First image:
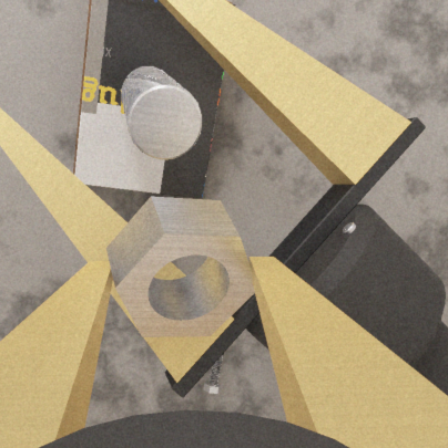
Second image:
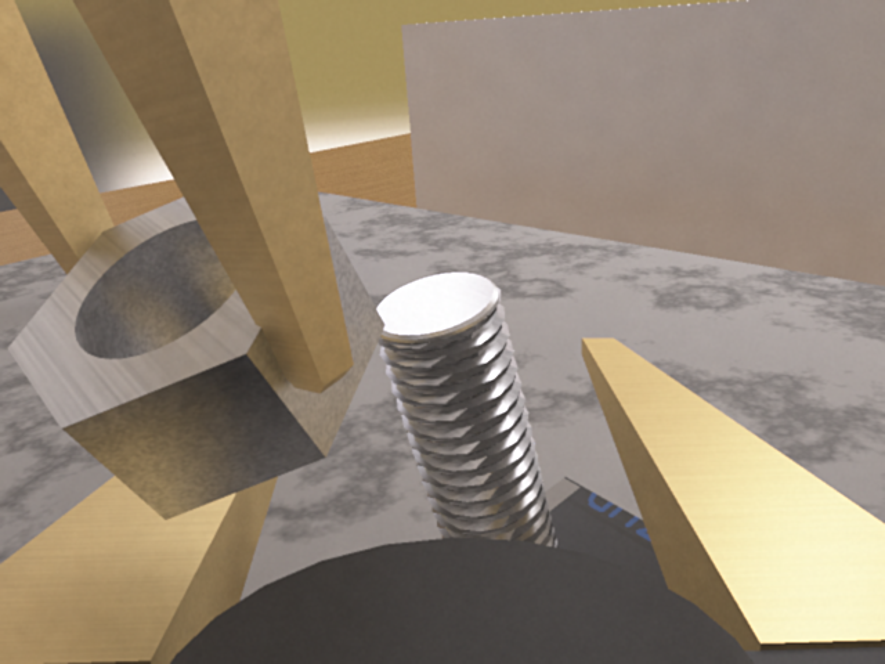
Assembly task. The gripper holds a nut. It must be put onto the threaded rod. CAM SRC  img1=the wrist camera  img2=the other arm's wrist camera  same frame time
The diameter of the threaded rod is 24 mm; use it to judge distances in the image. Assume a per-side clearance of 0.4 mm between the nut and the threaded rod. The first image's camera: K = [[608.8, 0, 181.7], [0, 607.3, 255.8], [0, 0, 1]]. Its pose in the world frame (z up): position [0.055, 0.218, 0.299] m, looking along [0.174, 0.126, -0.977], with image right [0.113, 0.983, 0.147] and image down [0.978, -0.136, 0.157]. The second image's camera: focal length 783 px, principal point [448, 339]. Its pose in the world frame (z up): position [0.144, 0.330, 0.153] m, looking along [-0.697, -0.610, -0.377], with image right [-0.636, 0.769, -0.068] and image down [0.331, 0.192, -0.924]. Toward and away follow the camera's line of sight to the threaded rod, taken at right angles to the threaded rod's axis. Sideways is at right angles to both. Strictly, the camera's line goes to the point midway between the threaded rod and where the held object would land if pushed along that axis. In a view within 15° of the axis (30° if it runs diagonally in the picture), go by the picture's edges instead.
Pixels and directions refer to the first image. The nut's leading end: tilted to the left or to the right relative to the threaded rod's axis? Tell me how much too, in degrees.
Left, 1°
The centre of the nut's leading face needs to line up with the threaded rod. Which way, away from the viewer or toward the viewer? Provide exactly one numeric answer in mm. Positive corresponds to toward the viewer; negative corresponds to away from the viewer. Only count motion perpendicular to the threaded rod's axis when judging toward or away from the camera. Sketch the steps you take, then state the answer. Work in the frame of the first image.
The first image: leading end at [174, 249], threaded rod at [165, 123]
The second image: leading end at [244, 383], threaded rod at [433, 301]
Let g be the gap along the axis, d the offset away from the first image's camera, and s the offset to the right in the first image
s ≈ -11.9 mm
In the first image it looks 35.3 mm out along the axis: 0.18 g + 0.97 d + 0.17 s = 35.3
In the second image it looks -4.0 mm out along the axis: 0.9 g - 0.37 d - 0.22 s = -4.0
Solving: g = 7.9 mm, d = 37.0 mm
=> +37.0
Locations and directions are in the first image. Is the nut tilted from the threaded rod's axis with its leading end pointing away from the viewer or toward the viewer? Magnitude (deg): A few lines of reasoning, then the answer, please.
Leading end at [174, 249]
20 mm back along its center line: [188, 288]
If it were straight, that would be at [181, 273]
The difference has a component of 17.7 px away from the viewer
At about 3.09 px/mm, that's 17.7 / 3.09 = 5.7 mm
Its rear end leans asin(5.7 / 20) = 17° that way, so its leading end points toward the viewer
=> Toward, 17°
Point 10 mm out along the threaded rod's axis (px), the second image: [419, 251]
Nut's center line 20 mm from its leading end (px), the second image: [165, 285]
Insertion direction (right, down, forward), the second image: [0.23, 0.85, 0.48]
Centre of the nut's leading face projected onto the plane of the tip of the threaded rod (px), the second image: [263, 427]
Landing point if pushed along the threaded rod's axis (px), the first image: [171, 241]
